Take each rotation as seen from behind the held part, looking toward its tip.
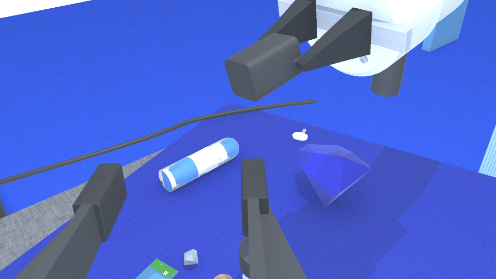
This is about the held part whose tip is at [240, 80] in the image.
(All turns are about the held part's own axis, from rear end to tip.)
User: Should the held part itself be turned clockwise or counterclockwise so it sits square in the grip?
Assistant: counterclockwise

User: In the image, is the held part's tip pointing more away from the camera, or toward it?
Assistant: toward
